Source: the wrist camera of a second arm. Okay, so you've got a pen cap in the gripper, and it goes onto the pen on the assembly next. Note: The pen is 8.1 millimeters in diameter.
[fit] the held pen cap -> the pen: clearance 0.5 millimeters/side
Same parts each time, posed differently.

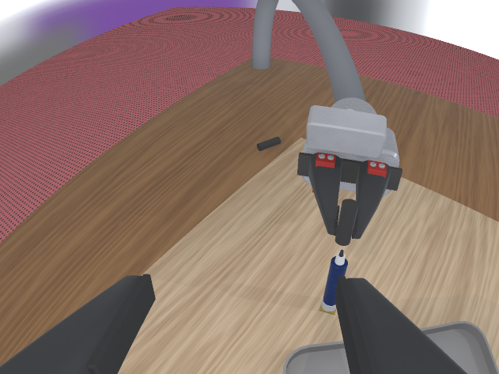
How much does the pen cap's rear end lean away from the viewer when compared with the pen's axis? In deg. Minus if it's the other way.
2
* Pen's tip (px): (342, 250)
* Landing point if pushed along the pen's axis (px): (340, 250)
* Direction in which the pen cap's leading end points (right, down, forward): [-0.04, 0.76, 0.65]

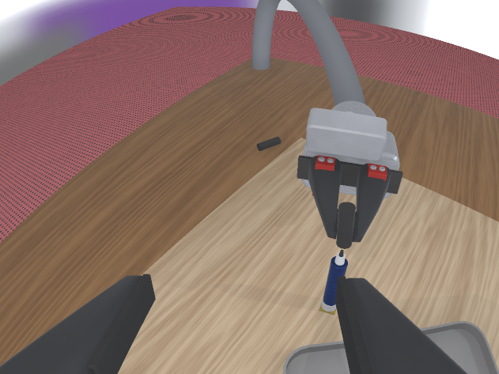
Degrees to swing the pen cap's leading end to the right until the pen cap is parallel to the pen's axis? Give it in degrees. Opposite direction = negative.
-5
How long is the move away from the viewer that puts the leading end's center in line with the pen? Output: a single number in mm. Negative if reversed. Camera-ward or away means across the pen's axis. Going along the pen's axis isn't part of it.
2.9
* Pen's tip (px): (342, 250)
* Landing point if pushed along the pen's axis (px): (341, 253)
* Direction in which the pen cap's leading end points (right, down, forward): [0.05, 0.74, 0.67]

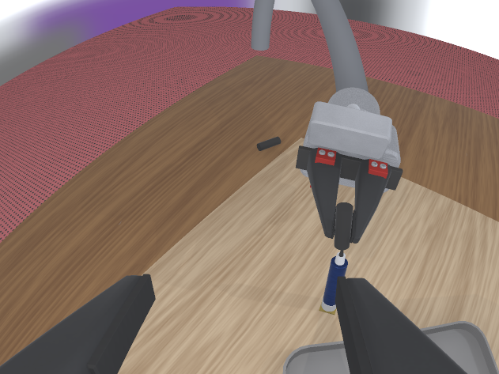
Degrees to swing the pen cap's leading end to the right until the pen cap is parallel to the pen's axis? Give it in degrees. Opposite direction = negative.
-6
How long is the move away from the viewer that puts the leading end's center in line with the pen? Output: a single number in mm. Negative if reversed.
3.4
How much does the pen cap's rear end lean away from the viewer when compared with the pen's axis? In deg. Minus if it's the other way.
4
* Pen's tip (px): (342, 250)
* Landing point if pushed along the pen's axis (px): (340, 253)
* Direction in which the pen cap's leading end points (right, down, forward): [0.04, 0.79, 0.61]
